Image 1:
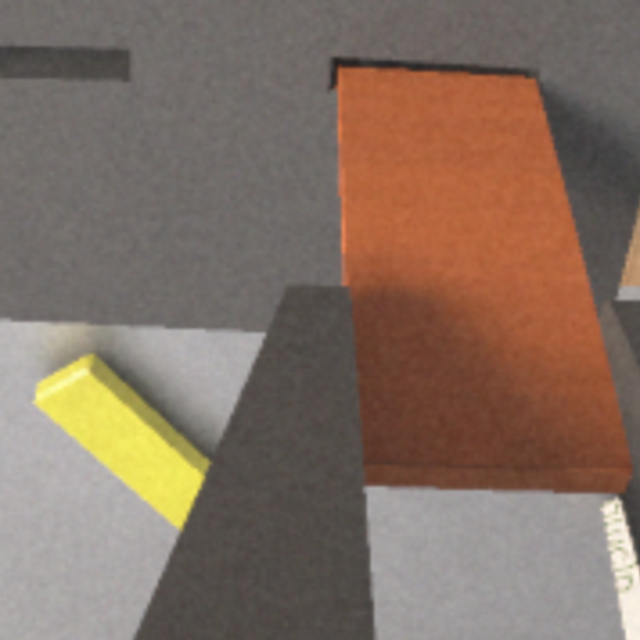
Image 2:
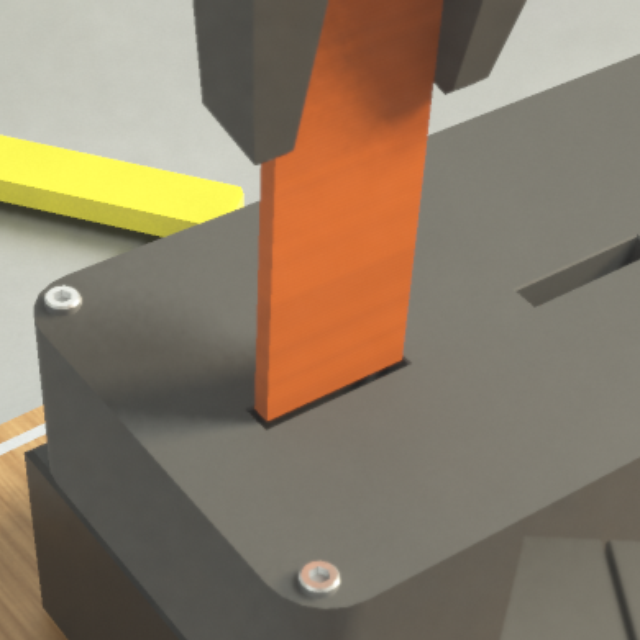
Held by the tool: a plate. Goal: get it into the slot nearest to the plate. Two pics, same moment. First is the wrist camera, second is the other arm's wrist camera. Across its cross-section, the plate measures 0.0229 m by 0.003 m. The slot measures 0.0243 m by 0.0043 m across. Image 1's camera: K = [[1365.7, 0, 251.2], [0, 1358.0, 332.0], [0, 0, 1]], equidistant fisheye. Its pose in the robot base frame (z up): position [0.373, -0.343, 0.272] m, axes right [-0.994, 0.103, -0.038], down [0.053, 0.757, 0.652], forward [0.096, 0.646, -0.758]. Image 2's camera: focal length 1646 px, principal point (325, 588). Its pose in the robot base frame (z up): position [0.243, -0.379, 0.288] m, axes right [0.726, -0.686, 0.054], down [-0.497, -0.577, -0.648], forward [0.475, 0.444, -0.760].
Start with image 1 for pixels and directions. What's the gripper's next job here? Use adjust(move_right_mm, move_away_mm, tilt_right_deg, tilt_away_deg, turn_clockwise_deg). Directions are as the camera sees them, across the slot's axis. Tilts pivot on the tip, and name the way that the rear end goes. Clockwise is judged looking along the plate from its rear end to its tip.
adjust(0.0, -0.1, 0, 0, 0)
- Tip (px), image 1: (436, 82)
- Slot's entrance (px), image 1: (435, 81)
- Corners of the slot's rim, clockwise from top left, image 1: (332, 59), (541, 71), (535, 103), (330, 91)
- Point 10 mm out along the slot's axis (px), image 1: (442, 126)
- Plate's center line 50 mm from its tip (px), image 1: (478, 372)
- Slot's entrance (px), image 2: (330, 385)
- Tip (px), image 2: (329, 384)
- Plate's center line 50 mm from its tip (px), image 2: (352, 62)
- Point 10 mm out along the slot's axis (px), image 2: (334, 330)
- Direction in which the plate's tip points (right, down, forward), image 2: [-0.05, 0.65, 0.76]
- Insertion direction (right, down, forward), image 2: [-0.05, 0.65, 0.76]
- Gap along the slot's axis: 0 mm
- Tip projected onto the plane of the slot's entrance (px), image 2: (329, 385)
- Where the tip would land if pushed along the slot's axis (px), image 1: (436, 81)
